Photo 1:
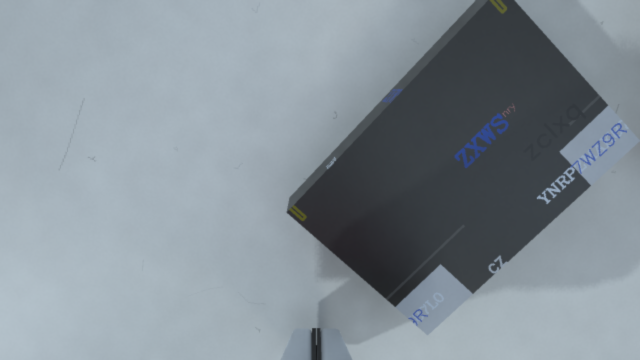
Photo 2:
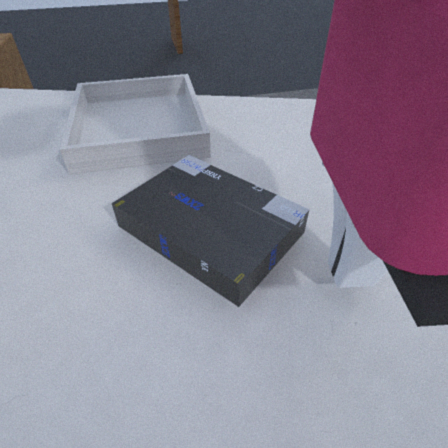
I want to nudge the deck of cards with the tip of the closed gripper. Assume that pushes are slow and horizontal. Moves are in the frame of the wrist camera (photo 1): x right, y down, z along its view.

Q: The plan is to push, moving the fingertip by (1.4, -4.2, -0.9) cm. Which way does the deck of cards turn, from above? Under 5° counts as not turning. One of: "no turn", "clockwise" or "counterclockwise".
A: clockwise

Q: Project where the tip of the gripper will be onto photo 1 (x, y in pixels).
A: (358, 231)

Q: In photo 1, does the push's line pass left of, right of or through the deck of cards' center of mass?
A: Left of it

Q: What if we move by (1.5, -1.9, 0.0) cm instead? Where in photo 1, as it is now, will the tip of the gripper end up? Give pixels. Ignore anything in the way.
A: (360, 295)
